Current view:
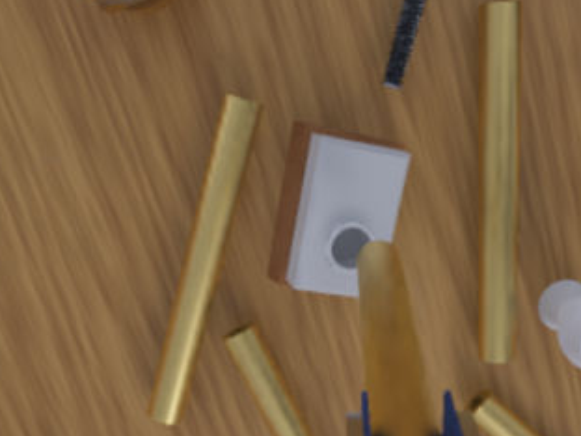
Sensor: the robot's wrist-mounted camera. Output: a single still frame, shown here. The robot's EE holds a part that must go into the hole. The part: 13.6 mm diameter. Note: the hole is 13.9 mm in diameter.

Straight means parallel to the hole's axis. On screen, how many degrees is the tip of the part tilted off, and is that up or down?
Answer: 5°, up
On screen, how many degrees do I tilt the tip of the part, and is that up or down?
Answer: 5°, down
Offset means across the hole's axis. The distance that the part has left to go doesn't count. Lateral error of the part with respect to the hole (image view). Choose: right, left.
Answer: Right
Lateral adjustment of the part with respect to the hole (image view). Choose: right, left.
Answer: Left
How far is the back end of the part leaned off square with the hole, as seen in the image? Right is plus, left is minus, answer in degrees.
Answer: -15°
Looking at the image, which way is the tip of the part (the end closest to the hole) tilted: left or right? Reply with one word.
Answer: right
